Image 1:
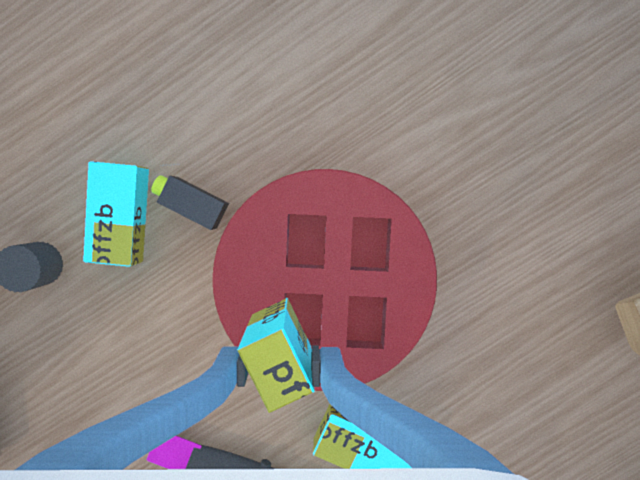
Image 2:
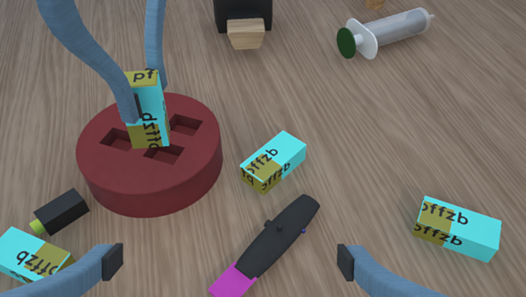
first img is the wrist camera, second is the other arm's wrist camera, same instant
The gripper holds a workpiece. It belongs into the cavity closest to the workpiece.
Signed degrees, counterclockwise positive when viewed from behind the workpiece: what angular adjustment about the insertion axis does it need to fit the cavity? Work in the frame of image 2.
-28
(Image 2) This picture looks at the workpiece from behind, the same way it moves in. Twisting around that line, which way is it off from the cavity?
Counterclockwise.
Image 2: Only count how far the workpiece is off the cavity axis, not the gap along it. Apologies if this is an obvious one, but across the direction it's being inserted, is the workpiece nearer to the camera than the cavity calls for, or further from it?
nearer
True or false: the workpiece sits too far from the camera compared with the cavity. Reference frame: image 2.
False
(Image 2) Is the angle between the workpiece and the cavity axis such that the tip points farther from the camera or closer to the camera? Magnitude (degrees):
2° closer
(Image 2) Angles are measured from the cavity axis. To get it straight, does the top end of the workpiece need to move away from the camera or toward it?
Toward
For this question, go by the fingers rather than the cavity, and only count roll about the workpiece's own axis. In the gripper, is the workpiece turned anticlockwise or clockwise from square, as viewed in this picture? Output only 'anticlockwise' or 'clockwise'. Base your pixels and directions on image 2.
anticlockwise
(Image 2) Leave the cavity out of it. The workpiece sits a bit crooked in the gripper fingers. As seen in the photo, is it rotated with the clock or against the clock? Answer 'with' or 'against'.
against
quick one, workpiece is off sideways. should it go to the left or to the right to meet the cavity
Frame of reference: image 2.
to the right
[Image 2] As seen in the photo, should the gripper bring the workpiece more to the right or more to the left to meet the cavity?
It should bring it more to the right.
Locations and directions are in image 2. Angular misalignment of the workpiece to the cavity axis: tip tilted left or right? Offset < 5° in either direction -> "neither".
neither
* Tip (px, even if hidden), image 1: [281, 330]
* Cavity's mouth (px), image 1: [302, 319]
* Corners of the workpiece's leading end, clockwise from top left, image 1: [254, 314], [286, 299], [308, 345], [277, 360]
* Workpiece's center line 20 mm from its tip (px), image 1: [279, 346]
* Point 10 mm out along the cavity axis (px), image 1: [301, 326]
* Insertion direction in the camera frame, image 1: [0.02, -0.09, 1.00]
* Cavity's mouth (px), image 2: [163, 151]
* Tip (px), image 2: [152, 139]
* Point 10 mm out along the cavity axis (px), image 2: [161, 140]
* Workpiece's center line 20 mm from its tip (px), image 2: [145, 112]
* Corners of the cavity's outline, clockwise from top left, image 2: [155, 139], [185, 147], [173, 165], [142, 156]
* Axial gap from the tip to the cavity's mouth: 17.5 mm
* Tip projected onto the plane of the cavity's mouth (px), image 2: [157, 159]
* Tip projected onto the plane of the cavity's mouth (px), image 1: [285, 318]
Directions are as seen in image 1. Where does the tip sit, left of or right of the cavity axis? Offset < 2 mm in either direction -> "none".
Left
